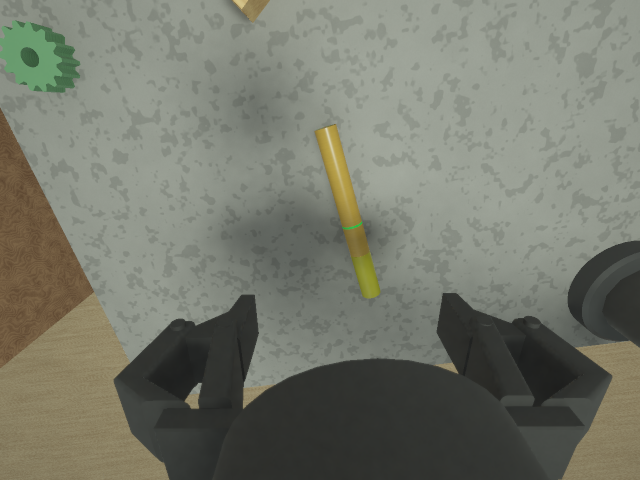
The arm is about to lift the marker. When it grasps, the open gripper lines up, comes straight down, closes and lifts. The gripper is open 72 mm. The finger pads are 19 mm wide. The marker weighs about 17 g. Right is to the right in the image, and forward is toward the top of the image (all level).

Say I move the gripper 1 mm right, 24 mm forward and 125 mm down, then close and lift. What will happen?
It slips out of the fingers as they lift.

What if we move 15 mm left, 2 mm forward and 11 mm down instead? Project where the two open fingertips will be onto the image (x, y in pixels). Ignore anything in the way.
(227, 295) and (396, 293)

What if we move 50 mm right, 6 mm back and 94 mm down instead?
(357, 238) and (464, 237)

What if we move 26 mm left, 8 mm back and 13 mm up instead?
(181, 355) and (377, 353)

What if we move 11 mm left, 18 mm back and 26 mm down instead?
(247, 314) and (394, 313)
